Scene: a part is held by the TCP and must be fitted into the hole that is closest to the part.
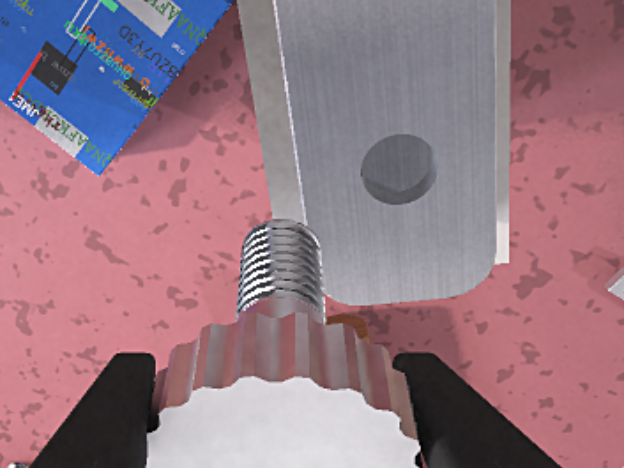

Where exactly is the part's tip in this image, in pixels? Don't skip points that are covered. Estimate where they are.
(280, 249)
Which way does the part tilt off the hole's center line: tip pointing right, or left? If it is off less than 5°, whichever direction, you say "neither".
neither
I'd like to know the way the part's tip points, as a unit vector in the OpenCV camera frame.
[0.10, -0.61, 0.78]
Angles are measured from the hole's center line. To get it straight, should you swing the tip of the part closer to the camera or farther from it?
farther
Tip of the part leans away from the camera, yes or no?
No
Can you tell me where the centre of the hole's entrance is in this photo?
(399, 170)
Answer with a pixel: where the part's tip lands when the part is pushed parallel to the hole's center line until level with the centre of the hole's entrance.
(285, 197)
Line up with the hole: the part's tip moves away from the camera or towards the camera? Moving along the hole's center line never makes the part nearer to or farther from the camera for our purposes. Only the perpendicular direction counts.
towards
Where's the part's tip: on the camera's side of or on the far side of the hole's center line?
far side
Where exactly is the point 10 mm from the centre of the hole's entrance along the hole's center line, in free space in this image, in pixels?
(406, 192)
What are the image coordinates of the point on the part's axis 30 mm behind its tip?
(279, 405)
